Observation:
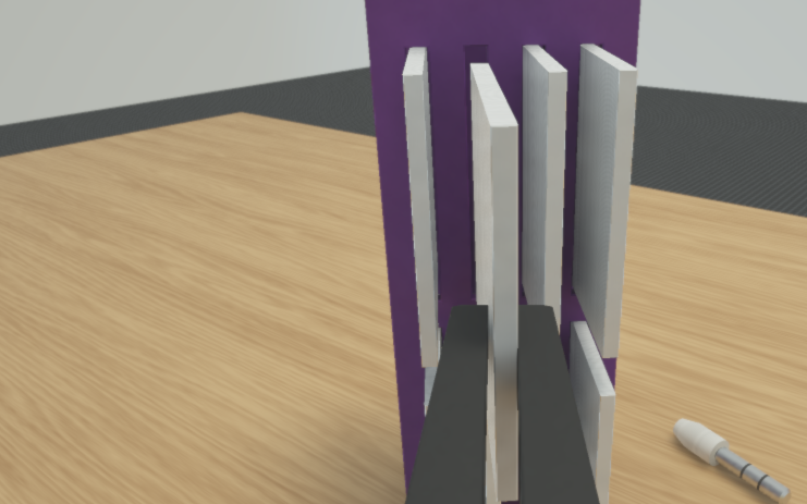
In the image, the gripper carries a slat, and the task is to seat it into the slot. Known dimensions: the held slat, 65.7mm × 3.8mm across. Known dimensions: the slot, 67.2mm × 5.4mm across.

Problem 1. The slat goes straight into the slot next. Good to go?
Yes. It's lined up and straight, so push it straight in.

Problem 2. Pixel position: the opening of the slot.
[479, 182]

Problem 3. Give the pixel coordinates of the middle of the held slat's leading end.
[482, 210]

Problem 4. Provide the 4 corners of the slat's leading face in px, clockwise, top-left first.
[470, 63], [488, 63], [492, 333], [477, 334]

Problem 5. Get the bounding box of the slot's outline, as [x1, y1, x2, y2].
[464, 46, 491, 299]

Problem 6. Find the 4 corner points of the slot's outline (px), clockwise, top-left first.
[464, 46], [486, 46], [491, 298], [472, 299]

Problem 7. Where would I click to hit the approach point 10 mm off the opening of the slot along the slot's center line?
[481, 193]

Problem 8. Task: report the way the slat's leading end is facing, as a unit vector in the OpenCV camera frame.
[-0.08, -0.43, 0.90]

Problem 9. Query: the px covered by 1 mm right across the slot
3.8

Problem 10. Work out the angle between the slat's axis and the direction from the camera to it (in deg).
19

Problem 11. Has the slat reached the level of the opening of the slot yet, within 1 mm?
No

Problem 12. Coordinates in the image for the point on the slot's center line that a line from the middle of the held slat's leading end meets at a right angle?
[484, 208]

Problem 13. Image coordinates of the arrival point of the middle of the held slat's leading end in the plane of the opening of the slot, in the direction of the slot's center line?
[477, 183]

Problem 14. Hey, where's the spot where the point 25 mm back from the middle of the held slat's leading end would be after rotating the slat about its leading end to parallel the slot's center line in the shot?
[489, 249]
